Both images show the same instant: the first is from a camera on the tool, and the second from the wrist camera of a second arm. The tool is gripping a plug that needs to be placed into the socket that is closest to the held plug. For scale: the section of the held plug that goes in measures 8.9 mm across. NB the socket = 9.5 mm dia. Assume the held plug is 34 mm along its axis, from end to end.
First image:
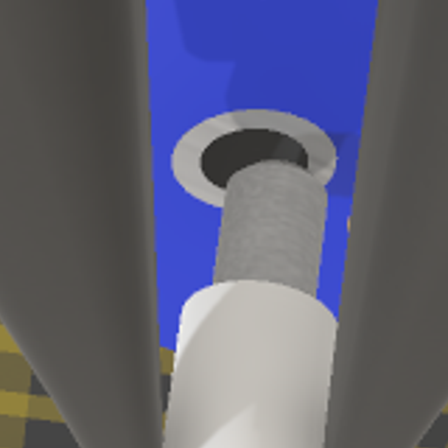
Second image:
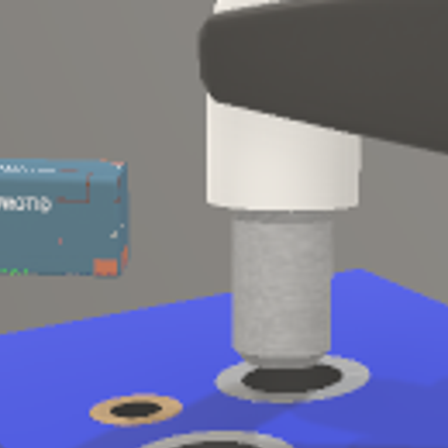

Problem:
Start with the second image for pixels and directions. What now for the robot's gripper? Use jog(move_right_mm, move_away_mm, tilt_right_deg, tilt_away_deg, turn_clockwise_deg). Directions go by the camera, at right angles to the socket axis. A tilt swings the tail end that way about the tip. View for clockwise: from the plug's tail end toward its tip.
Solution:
jog(1.0, 1.9, -4, -6, 0)
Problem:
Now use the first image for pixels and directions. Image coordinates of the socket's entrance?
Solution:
(254, 162)
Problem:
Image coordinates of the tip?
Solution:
(278, 182)
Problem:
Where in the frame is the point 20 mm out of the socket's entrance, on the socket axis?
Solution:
(256, 368)
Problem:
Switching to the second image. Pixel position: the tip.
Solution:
(281, 362)
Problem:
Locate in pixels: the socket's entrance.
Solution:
(292, 377)
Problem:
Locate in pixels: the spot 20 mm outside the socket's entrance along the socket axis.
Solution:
(281, 153)
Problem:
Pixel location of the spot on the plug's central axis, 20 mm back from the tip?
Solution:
(283, 129)
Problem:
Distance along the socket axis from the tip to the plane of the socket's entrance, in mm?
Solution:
2.0 mm
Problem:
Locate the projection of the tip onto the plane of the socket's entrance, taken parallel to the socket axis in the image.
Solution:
(282, 384)
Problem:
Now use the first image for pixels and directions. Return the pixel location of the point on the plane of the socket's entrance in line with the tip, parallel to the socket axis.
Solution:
(278, 162)
